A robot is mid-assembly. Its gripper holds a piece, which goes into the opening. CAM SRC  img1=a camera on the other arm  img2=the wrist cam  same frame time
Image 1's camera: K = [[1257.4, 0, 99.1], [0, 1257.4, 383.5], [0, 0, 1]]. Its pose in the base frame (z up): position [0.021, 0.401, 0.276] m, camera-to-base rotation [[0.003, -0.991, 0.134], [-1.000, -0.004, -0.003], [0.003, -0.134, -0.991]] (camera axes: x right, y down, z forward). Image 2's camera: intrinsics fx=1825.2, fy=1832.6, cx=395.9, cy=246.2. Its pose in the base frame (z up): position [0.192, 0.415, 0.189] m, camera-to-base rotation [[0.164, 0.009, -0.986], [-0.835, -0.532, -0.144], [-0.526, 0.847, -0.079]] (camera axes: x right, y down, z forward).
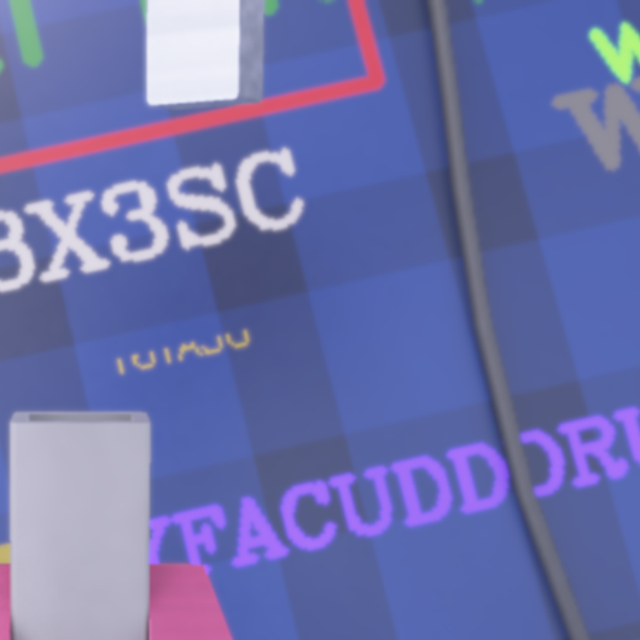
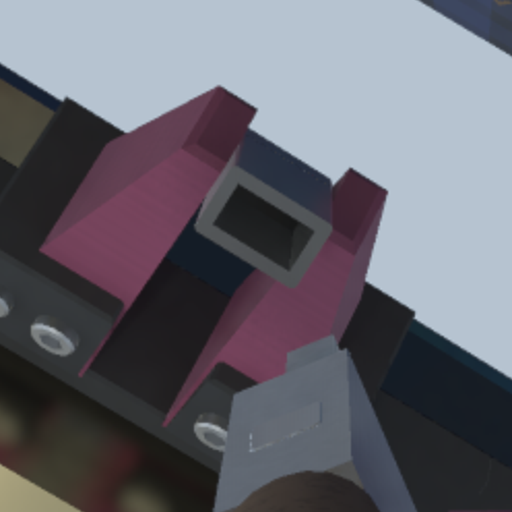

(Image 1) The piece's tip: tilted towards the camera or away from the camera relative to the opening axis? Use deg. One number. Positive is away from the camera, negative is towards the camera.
0
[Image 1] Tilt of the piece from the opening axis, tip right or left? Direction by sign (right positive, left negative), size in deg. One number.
0
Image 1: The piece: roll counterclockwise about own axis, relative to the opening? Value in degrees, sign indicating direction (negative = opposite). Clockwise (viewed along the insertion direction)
-35
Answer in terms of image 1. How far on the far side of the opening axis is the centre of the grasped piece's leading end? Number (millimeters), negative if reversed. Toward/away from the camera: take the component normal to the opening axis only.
-3.0
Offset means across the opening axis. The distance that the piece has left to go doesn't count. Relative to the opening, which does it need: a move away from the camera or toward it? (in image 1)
away
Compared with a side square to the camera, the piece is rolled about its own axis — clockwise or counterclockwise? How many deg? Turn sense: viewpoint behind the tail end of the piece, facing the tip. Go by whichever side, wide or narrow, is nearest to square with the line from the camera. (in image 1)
30° clockwise
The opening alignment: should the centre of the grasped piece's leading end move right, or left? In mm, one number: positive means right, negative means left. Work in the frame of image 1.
-9.1
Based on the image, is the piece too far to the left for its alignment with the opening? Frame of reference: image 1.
No
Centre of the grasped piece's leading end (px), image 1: [204, 104]
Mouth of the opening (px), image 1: [80, 417]
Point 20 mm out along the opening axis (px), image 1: [80, 152]
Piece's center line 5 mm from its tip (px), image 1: [205, 33]
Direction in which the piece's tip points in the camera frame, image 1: [0.00, 0.99, 0.10]
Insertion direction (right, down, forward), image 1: [0.00, 0.99, 0.10]
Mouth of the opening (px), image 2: [263, 227]
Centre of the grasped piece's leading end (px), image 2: [329, 385]
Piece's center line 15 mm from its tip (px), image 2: [329, 447]
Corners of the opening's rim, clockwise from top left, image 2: [238, 183], [315, 231], [289, 271], [212, 224]
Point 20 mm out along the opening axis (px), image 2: [255, 278]
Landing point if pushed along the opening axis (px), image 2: [328, 312]
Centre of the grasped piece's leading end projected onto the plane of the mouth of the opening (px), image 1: [200, 423]
